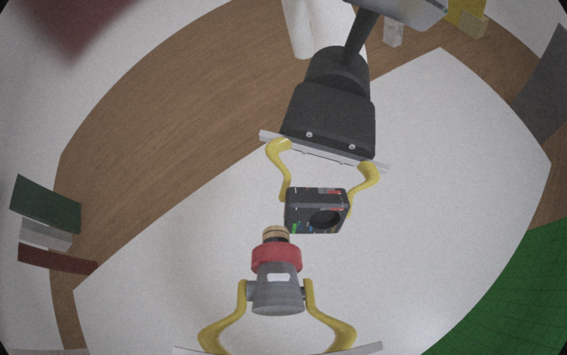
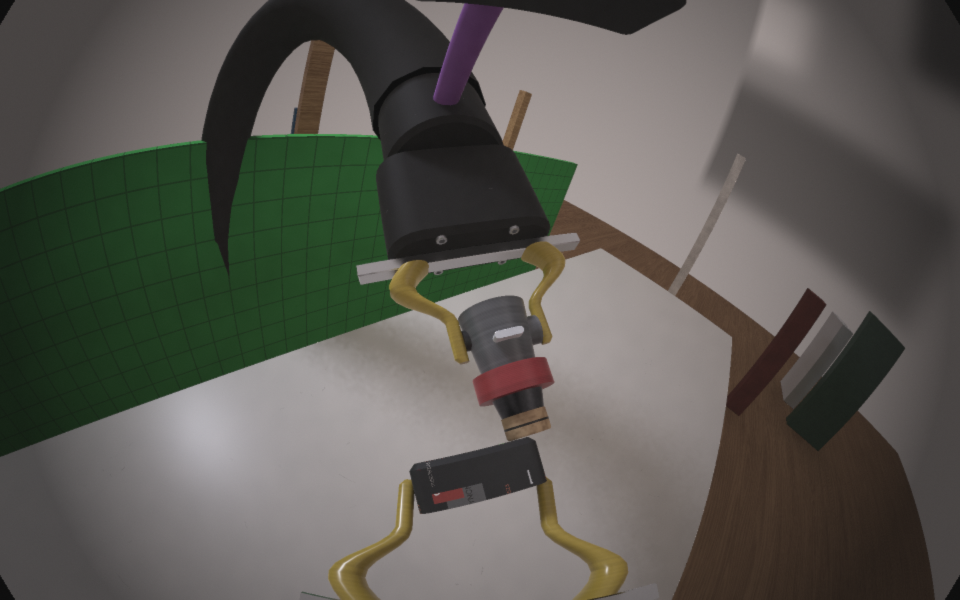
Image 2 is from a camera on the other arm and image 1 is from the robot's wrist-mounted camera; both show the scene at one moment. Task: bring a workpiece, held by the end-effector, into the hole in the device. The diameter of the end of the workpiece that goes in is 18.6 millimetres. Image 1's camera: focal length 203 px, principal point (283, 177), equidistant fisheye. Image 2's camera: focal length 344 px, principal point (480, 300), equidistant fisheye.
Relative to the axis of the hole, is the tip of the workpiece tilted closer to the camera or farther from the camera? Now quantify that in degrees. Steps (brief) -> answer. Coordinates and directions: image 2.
If it were straight, the workpiece would be seen about 90° from end-on
It's seen about 89° from end-on
Its back end leans 90 - 89 = 1° closer to the camera, so its tip points farther from the camera
So: farther, 1°

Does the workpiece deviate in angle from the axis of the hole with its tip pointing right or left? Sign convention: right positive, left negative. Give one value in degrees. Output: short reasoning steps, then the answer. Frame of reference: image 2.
Tip at (529, 434)
50 mm back along its center line: (494, 322)
If it were straight, that would be at (497, 322)
The difference has a component of 3.0 px left
At about 2.29 px/mm, that's 3.0 / 2.29 = 1.3 mm
Its back end leans asin(1.3 / 50) = 1° that way, so its tip points right
So: +1

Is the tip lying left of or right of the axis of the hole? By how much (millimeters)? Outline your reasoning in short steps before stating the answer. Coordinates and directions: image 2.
Tip at (529, 434), hole at (453, 455)
Gap along the axis ≈ 0.4 mm
Pushed straight in, it lands at (529, 435)
Its miss has a component of 78.4 px right
Scale that way ≈ 2.7 px/mm
Offset = 78.4 / 2.7 = 29.0 mm
So: right, 29.0 mm

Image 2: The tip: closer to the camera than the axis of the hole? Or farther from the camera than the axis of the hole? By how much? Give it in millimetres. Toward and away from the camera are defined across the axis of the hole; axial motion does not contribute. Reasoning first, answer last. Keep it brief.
Image 2: tip at (529, 434), hole at (453, 455)
Image 1: tip at (275, 232), hole at (324, 220)
Let g be the gap along the axis, d the offset away from image 2's camera, and s the offset to the right in image 2
s ≈ 29.0 mm
In image 2 it looks 0.5 mm out along the axis: 1.0 g = 0.5
In image 1 it looks 2.5 mm out along the axis: 0.81 g + 0.52 d - 0.27 s = 2.5
Solving: g = 0.5 mm, d = 19.1 mm
So: farther, 19.1 mm

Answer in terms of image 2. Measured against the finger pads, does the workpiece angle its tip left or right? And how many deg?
0°

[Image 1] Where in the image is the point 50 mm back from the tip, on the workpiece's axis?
(278, 303)

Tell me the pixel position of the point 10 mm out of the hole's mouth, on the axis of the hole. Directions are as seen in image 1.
(327, 232)

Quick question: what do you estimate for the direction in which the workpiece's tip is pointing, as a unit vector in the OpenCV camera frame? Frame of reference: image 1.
[-0.05, -0.65, 0.76]

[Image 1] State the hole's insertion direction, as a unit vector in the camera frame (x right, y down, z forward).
[-0.02, -0.66, 0.75]

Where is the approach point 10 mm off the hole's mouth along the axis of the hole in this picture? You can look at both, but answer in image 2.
(447, 428)

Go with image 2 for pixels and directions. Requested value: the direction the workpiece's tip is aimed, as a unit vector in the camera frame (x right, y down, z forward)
[0.27, 0.88, -0.39]

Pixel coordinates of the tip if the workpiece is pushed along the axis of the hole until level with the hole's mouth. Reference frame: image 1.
(275, 232)

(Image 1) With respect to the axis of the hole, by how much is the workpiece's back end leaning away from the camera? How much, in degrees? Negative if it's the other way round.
0
